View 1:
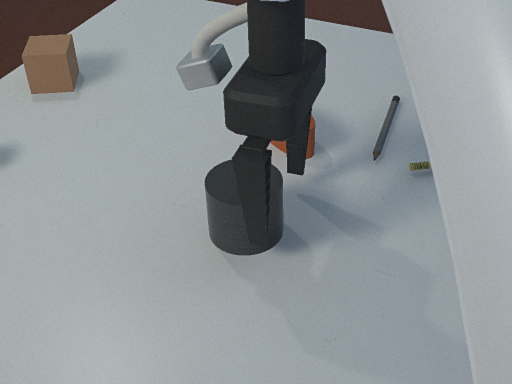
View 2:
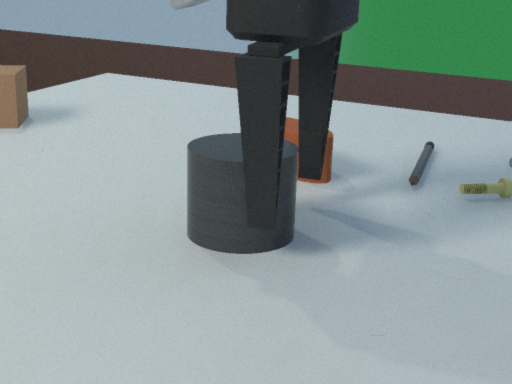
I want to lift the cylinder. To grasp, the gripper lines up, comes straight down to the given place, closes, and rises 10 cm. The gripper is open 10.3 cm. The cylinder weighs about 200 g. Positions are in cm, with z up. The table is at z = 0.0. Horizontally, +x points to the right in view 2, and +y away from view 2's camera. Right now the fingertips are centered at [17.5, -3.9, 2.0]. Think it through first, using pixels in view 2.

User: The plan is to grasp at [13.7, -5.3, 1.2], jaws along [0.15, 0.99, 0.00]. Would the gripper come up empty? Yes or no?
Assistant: Open fingertips: [213, 248] and [243, 193]
Their height above the table: 1.2 cm
Way in: clear.
The fingers overlap it by 4.6 cm from their tips.
Width at the pads: 6.9 cm
Once gripped, the pads press on it head-on.
Weight: about 200 g
Center of mass: [241, 190], 0.6 cm horizontally from the middle of where it's gripped
The pads can hold that.
Answer: No
